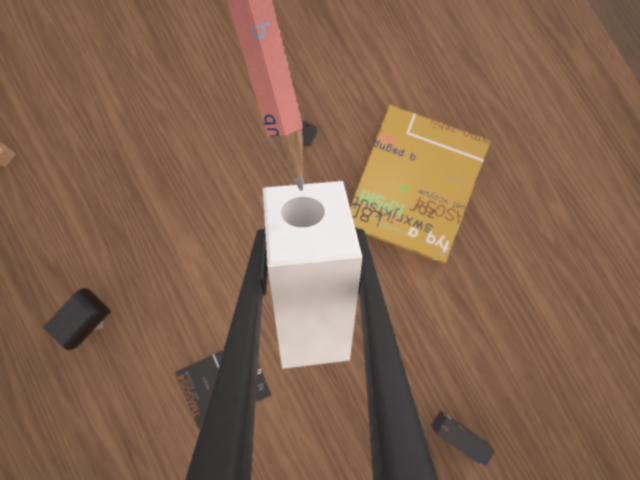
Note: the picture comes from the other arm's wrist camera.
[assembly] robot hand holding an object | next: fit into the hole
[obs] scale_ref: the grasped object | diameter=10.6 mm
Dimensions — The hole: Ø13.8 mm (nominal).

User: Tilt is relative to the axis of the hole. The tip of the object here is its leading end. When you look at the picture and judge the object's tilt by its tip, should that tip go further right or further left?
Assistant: The tip should go further left.
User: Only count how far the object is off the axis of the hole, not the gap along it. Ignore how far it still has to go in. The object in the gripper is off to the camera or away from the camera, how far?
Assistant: To the camera, 3.2 mm.
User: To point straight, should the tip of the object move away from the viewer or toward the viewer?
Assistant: away
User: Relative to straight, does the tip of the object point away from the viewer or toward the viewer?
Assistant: toward
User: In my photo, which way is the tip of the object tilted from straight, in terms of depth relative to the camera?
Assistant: Toward the camera
